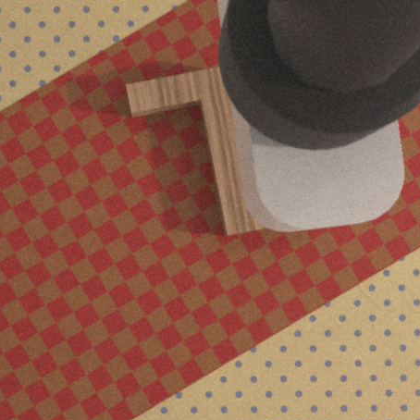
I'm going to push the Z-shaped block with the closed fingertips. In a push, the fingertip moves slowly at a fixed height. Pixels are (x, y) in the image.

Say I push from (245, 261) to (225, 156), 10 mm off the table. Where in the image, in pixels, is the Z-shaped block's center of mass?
(224, 152)

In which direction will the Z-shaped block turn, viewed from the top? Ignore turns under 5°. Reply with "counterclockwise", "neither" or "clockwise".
neither
